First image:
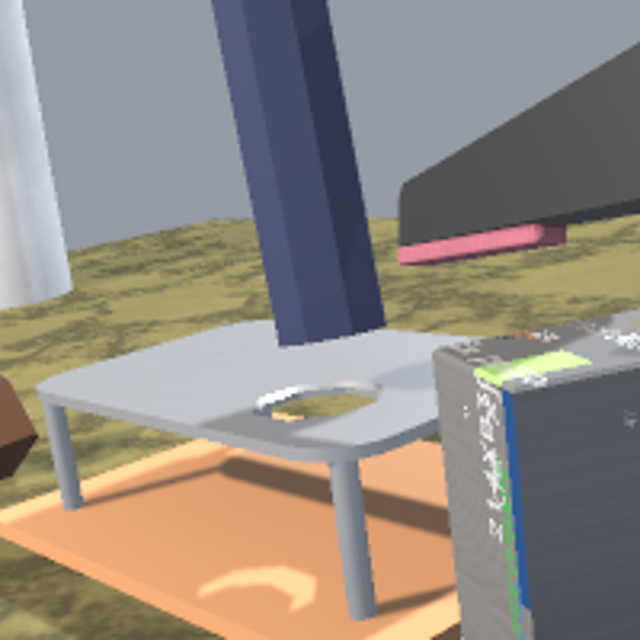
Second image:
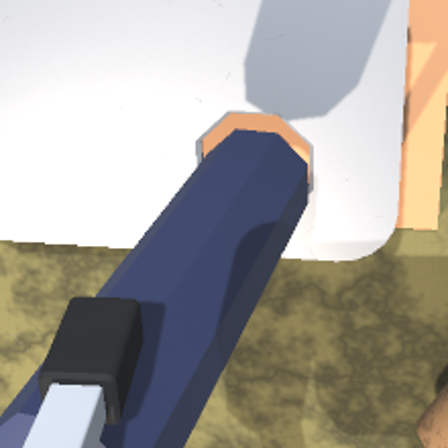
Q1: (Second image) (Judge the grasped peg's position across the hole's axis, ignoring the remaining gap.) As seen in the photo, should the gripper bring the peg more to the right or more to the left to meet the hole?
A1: It should bring it more to the left.

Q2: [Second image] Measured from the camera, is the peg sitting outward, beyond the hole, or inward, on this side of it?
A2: Inward

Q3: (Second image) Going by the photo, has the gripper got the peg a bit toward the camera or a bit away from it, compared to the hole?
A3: A bit toward the camera, 4.2 mm.

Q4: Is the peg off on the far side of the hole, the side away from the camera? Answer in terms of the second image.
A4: No

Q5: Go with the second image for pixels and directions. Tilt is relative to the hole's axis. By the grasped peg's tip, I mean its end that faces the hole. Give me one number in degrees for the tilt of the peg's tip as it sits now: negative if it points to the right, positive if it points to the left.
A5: -8°

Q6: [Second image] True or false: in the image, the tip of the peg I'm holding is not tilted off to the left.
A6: True
